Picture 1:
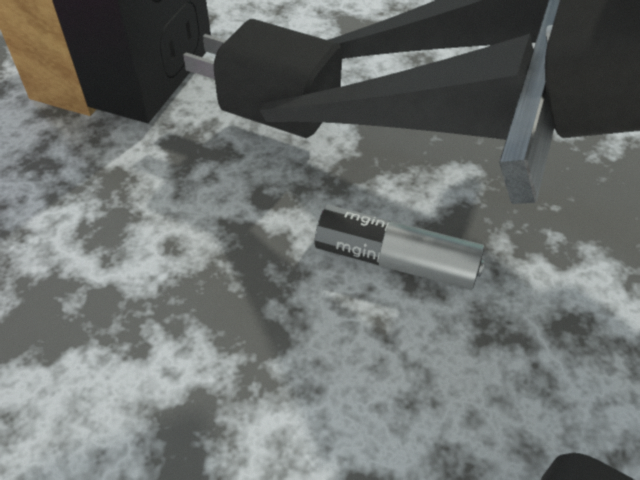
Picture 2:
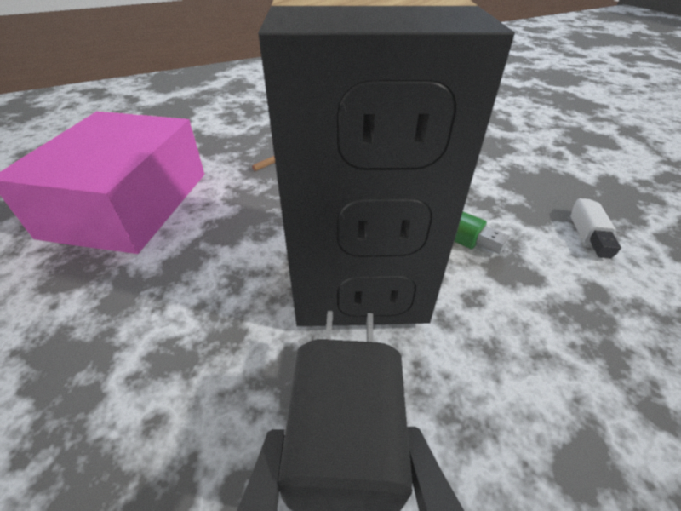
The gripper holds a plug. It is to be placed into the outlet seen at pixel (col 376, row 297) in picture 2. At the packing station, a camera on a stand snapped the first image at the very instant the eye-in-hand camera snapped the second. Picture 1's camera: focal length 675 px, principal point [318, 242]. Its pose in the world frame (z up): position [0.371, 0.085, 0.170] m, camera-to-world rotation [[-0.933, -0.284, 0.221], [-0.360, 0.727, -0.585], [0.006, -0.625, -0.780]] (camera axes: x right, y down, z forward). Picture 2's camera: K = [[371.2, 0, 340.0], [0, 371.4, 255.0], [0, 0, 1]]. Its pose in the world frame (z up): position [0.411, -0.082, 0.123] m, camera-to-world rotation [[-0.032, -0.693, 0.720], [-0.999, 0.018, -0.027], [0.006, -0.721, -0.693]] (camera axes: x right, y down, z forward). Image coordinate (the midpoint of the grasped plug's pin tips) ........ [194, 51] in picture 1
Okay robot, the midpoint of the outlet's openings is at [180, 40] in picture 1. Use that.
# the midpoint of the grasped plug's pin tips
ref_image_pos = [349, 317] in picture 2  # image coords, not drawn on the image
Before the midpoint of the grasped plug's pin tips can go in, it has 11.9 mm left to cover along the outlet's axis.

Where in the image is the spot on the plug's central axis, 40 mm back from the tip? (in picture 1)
[296, 83]

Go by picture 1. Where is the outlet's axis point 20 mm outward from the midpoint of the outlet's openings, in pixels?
[229, 51]

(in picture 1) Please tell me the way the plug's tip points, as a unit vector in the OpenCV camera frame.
[-0.90, -0.34, 0.26]

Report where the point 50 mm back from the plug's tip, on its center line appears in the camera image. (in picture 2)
[343, 498]

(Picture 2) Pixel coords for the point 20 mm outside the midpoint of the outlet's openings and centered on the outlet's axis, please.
[382, 346]

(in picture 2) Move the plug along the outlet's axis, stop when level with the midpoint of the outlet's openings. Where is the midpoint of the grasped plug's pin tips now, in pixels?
[348, 289]

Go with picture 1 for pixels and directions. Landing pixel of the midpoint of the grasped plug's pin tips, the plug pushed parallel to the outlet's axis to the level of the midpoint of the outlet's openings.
[165, 44]

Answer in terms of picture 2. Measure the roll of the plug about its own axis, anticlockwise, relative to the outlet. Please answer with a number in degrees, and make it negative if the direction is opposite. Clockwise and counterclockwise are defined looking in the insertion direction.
-1.7

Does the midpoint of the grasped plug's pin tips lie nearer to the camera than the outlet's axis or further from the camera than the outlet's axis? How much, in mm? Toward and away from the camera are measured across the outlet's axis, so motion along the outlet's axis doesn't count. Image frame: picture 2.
nearer, 5.7 mm

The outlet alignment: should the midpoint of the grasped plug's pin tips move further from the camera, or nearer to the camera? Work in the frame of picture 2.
further

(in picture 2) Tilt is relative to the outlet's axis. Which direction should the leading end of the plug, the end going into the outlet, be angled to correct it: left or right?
left

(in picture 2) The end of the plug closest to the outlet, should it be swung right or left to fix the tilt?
It should be swung left.

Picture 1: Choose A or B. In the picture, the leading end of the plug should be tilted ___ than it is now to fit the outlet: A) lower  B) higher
A

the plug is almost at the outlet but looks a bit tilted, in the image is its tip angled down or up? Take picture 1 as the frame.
its tip is angled up.

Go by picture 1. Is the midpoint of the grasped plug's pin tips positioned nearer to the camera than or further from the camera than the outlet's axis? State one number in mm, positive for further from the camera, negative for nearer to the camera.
-10.7

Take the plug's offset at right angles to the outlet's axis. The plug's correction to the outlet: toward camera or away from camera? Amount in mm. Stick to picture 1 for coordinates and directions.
Away from camera, 10.7 mm.
